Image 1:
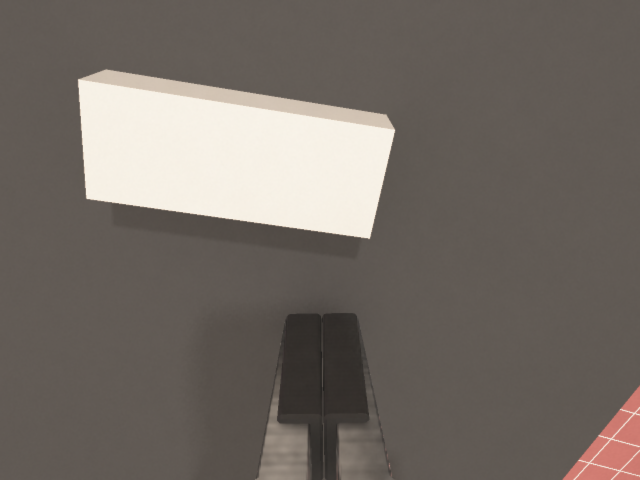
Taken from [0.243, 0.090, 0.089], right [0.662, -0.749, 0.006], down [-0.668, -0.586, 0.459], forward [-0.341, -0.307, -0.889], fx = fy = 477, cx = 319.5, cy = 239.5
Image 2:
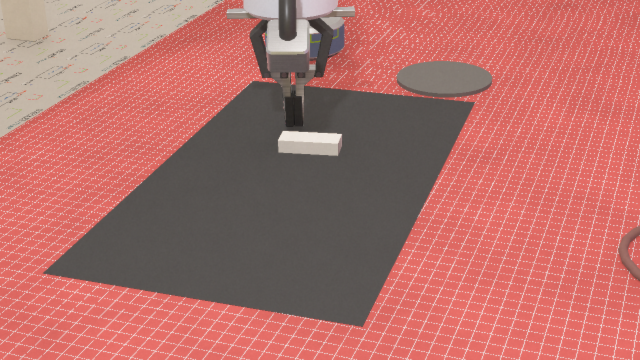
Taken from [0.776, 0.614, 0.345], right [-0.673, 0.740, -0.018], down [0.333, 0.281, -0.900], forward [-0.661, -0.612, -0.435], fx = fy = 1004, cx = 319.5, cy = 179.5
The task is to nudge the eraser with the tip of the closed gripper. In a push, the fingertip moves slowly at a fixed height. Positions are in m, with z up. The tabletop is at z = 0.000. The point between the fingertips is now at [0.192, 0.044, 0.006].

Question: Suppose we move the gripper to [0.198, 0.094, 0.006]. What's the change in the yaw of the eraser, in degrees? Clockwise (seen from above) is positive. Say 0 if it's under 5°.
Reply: 21

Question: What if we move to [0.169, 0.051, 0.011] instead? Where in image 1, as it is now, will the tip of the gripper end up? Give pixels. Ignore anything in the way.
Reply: [229, 402]
